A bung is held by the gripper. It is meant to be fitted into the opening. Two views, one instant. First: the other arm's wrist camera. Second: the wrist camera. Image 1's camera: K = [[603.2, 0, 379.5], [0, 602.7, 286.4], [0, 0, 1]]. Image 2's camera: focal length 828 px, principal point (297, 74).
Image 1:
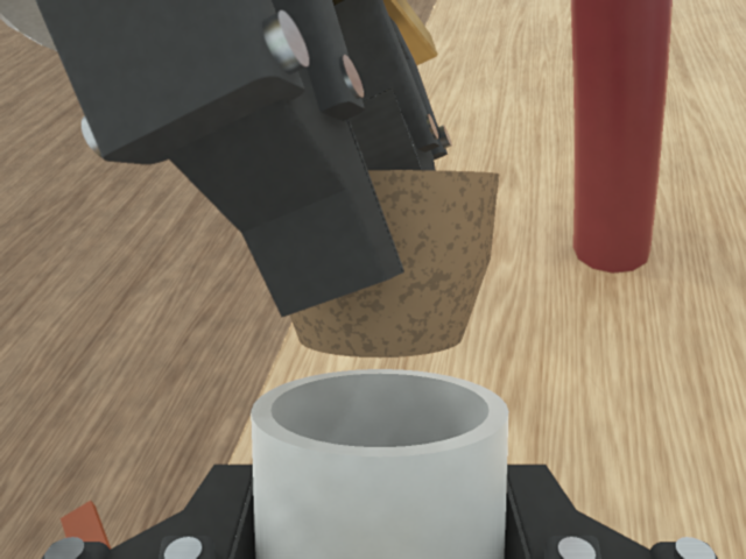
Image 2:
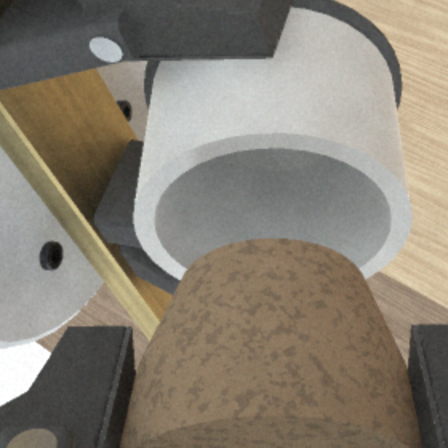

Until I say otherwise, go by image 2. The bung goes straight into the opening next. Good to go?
Yes. It's lined up and straight, so slide it straight in.
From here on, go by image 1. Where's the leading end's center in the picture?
(380, 336)
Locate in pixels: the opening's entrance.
(379, 403)
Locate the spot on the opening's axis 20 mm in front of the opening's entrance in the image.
(379, 270)
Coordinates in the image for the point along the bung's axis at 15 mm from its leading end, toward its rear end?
(379, 234)
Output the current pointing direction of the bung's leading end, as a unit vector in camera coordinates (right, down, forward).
[0.01, 0.99, 0.14]
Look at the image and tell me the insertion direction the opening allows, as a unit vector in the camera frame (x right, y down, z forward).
[0.00, 0.99, 0.14]
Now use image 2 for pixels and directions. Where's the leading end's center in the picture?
(273, 293)
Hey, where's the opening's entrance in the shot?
(273, 226)
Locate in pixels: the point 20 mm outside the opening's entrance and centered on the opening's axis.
(273, 365)
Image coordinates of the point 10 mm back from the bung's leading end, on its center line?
(272, 368)
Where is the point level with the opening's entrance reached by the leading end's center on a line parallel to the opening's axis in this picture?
(273, 227)
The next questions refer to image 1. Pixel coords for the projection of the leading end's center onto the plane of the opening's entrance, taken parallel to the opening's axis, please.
(380, 404)
